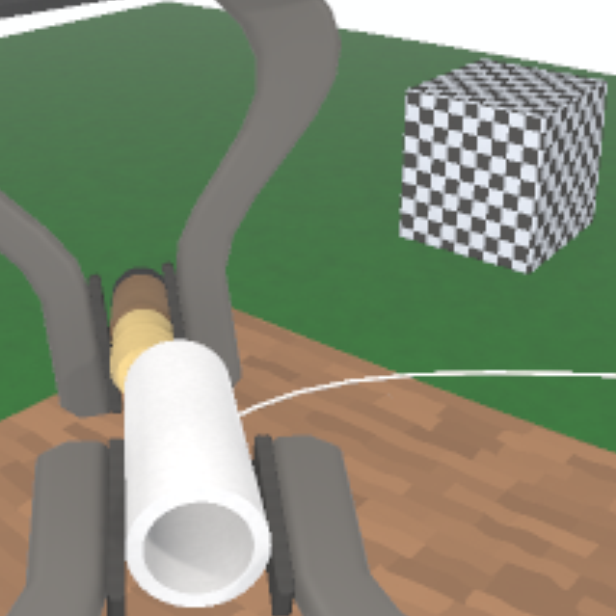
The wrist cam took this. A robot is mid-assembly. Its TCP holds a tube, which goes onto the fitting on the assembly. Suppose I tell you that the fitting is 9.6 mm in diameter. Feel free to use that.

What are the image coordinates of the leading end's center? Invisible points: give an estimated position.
[177, 388]

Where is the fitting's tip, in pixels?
[145, 375]

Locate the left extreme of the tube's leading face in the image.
[124, 388]

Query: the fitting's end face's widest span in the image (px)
58

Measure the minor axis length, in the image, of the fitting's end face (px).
55

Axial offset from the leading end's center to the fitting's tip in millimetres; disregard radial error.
Hard to tell when looking along the axis: roughly 1 to 16 mm. A side view would help.

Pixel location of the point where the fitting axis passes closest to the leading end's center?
[146, 389]

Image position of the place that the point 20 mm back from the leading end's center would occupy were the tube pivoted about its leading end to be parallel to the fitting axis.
[185, 434]

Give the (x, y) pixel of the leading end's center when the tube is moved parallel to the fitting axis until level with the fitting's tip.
[175, 374]

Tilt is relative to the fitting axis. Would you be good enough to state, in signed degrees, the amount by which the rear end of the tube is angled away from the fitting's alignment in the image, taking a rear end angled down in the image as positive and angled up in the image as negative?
+9°

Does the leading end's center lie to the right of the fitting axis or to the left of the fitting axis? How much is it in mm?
3.8 mm right

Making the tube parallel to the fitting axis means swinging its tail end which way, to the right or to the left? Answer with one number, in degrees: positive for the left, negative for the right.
1

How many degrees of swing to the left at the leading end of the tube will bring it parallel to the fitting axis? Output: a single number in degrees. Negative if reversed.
-1
